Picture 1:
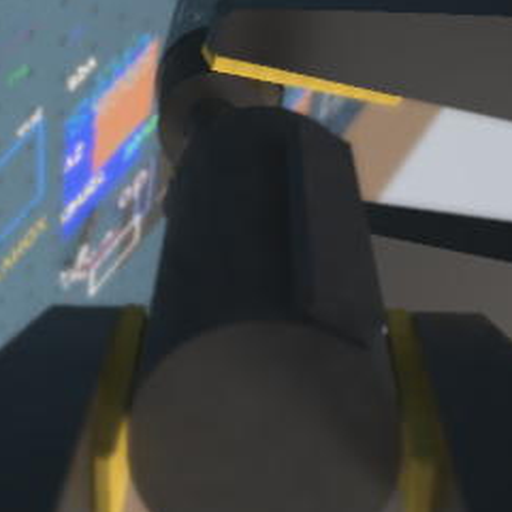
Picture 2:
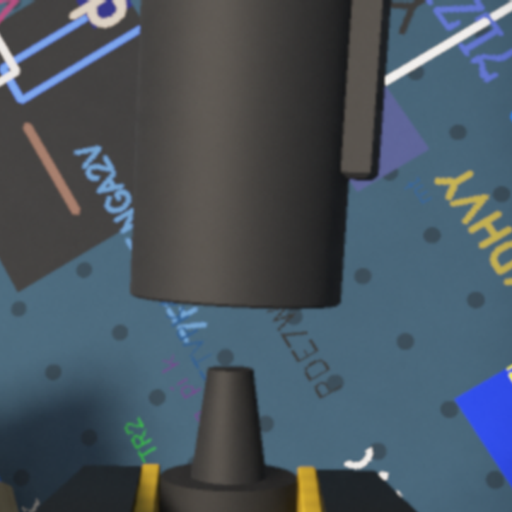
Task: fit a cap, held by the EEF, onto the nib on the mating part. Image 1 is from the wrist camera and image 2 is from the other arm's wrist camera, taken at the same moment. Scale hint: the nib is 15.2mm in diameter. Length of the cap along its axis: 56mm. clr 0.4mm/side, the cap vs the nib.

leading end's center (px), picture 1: [264, 192]
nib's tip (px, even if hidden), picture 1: [210, 158]
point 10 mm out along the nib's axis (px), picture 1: [206, 190]
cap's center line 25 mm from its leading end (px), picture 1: [264, 281]
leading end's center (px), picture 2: [234, 299]
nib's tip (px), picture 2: [230, 368]
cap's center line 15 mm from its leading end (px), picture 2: [243, 132]
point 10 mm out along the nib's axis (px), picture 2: [232, 266]
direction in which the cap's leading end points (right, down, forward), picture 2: [-0.05, 0.98, 0.17]
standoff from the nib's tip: 7.2 mm
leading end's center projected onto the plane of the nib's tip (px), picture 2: [233, 377]
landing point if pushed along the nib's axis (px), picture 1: [264, 169]
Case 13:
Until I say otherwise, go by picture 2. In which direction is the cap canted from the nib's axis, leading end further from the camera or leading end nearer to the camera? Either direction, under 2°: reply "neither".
neither
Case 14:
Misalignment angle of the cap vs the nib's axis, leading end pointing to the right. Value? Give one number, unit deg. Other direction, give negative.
-2
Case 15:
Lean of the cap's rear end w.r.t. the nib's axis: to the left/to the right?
right
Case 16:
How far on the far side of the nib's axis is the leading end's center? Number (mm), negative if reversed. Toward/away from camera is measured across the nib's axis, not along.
-6.1
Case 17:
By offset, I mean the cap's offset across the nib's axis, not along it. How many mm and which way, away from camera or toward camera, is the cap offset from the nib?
6.1 mm toward the camera.
